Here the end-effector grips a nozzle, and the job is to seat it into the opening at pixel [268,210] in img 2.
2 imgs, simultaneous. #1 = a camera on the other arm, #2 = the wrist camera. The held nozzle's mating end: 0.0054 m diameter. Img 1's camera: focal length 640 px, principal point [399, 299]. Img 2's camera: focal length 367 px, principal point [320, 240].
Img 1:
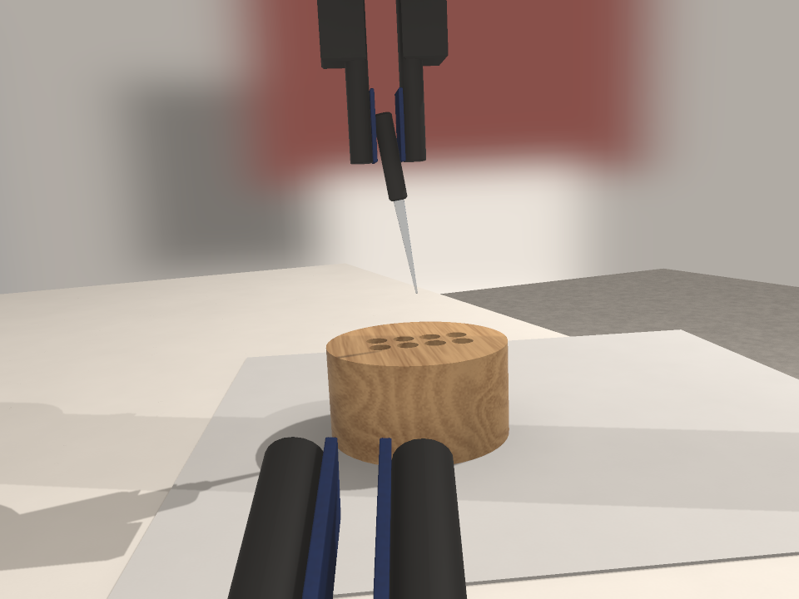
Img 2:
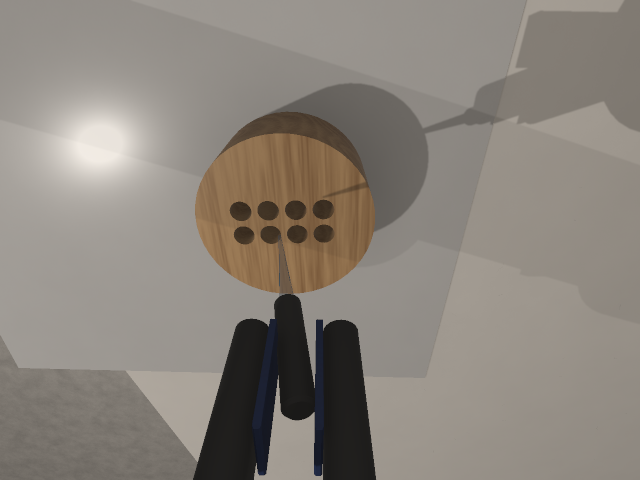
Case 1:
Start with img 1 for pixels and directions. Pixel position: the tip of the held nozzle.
[416, 293]
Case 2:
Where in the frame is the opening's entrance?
[435, 343]
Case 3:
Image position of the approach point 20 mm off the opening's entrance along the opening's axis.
[433, 304]
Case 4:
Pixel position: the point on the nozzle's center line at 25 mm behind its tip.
[407, 244]
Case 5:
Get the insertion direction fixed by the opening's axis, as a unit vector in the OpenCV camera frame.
[0.04, 0.98, 0.18]
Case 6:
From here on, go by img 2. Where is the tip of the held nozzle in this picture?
[279, 235]
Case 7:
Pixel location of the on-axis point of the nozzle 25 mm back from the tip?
[283, 266]
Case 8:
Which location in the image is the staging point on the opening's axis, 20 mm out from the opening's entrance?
[262, 229]
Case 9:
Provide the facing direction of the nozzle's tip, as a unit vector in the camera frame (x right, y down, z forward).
[-0.15, -0.50, 0.86]
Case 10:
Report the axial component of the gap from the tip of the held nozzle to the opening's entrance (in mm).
26.3
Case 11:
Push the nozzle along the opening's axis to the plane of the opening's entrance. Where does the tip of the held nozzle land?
[284, 210]
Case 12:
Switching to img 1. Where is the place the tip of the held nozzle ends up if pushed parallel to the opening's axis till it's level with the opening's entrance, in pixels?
[418, 344]
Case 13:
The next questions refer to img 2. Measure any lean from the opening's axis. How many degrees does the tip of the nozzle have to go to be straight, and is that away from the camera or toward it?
3°, toward the camera
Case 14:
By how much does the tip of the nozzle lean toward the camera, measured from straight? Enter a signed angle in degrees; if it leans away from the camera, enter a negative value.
-3°
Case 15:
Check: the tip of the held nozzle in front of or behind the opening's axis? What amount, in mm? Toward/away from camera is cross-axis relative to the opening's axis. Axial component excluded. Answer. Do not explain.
2.5 mm in front
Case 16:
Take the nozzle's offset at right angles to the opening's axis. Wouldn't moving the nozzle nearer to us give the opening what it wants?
No
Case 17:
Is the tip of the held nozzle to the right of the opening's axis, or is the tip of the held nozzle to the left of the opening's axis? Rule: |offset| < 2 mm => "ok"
right
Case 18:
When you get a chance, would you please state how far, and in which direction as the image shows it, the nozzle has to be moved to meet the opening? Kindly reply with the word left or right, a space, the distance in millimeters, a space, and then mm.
left 8.1 mm
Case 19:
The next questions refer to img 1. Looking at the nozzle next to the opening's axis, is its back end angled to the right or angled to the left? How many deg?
8° left
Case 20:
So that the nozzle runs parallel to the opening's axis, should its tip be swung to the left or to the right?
left
